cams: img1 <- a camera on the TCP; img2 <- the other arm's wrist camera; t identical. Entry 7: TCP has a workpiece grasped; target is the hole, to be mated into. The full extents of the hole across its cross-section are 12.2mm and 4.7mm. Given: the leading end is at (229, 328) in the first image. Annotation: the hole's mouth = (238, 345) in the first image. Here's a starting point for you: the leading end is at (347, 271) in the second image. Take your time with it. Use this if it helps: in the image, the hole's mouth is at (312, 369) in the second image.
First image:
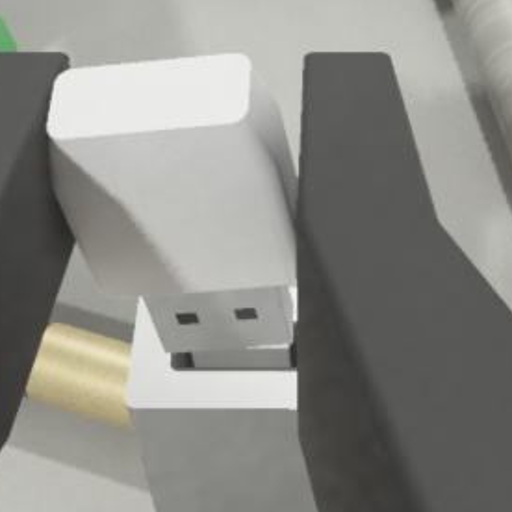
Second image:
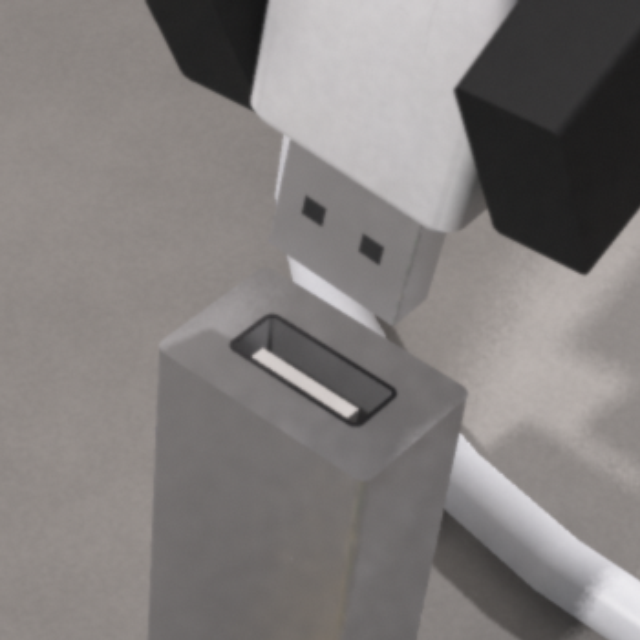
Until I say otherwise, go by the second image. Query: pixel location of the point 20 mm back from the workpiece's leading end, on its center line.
(400, 57)

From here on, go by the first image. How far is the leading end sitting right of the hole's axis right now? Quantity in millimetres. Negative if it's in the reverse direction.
-0.6

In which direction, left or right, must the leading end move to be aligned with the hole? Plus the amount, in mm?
Right, 0.6 mm

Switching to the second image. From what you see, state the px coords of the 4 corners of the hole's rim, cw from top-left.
(232, 345), (271, 316), (394, 392), (355, 424)

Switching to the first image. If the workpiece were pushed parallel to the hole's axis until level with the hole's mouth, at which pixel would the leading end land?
(237, 373)

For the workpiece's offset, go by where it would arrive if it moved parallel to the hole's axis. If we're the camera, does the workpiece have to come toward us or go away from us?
away from us

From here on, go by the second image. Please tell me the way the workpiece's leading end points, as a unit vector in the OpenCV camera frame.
[-0.13, 0.60, 0.79]

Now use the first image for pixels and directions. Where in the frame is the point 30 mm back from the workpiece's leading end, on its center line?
(158, 122)

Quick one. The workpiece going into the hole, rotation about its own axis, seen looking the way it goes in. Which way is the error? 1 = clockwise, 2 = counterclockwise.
2

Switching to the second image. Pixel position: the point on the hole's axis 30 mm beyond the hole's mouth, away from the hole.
(353, 38)

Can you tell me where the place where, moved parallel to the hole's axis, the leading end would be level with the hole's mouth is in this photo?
(336, 348)

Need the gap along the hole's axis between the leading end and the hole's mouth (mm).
8.0 mm
